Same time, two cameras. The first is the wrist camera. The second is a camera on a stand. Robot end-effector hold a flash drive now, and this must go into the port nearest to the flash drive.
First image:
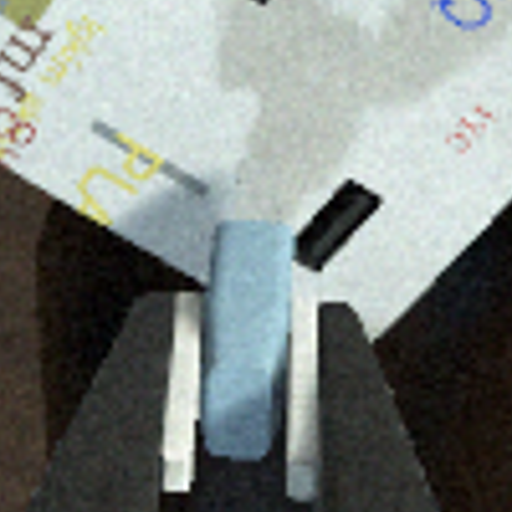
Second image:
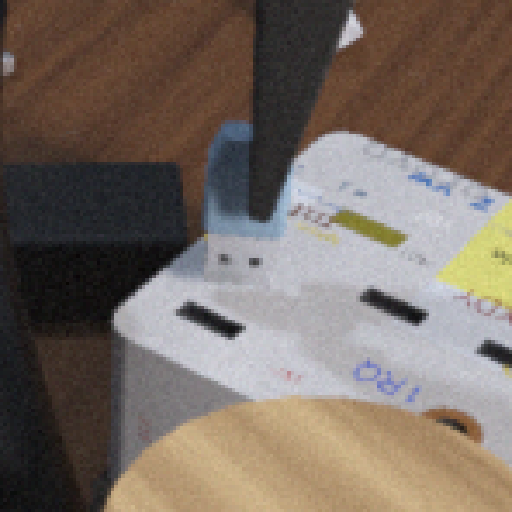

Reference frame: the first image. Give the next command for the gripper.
Roll the flash drive 32 degrees clockwise, as seen from its tail end. Shift the flash drive 7.6 mm right and 4.0 mm away from the camera. Then slide it straight in.
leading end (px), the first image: (259,209)
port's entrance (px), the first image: (332,226)
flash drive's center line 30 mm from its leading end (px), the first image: (239,401)
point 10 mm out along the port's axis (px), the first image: (328,286)
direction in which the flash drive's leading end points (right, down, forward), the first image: [0.02, -0.43, 0.90]
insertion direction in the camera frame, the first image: [0.05, -0.46, 0.89]
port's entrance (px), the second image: (210,320)
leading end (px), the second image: (237,277)
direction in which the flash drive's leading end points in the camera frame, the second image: [-0.08, 0.82, 0.57]
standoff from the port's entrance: 3.9 mm
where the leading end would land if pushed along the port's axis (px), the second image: (236,294)
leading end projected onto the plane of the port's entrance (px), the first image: (262,187)
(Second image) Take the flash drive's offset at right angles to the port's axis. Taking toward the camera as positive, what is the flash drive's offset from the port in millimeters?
-7.5 mm
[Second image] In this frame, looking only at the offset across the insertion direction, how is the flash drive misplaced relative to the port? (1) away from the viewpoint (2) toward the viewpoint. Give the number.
1
